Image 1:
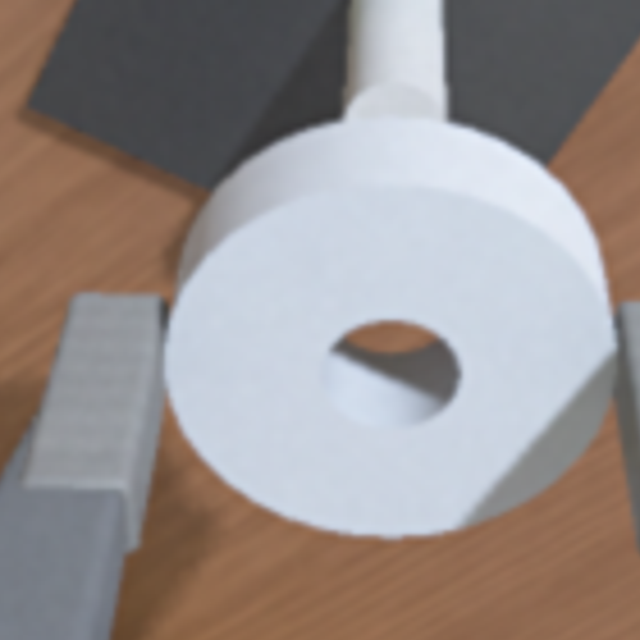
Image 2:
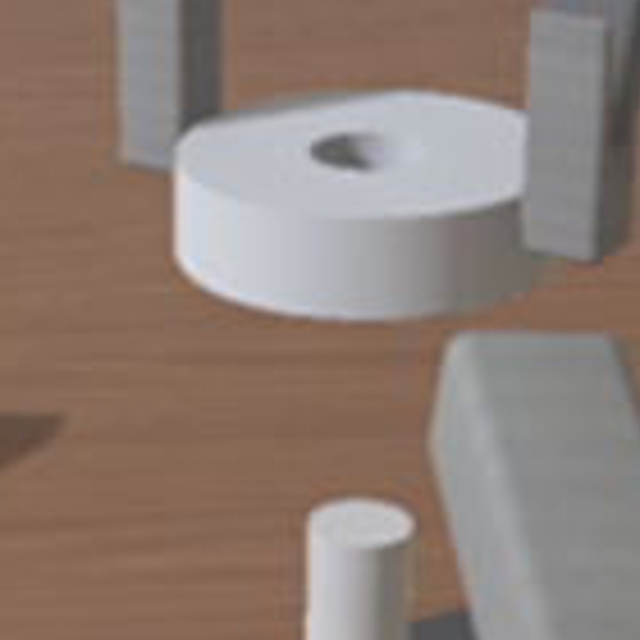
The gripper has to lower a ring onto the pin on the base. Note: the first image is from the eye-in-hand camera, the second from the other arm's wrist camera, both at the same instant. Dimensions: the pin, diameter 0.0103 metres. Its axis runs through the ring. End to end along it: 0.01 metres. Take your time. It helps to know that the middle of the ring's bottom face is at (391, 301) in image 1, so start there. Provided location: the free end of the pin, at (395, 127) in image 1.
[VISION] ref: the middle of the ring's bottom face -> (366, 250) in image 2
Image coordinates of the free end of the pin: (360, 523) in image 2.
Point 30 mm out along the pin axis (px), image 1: (393, 306)
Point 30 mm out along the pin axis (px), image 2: (366, 244)
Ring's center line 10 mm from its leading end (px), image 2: (367, 152)
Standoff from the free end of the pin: 30 mm
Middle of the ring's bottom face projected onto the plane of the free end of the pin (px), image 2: (360, 524)
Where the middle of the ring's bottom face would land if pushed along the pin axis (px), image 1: (393, 125)

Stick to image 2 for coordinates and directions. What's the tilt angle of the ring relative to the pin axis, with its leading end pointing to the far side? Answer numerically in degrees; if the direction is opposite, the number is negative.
0
